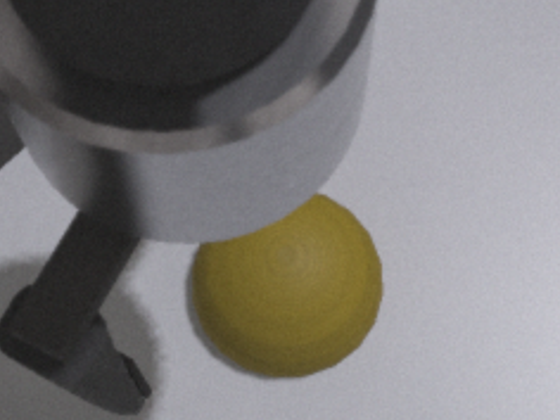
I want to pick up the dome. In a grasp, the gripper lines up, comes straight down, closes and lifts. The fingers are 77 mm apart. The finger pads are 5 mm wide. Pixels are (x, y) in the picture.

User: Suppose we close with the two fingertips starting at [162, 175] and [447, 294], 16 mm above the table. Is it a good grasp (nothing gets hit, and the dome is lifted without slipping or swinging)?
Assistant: No.
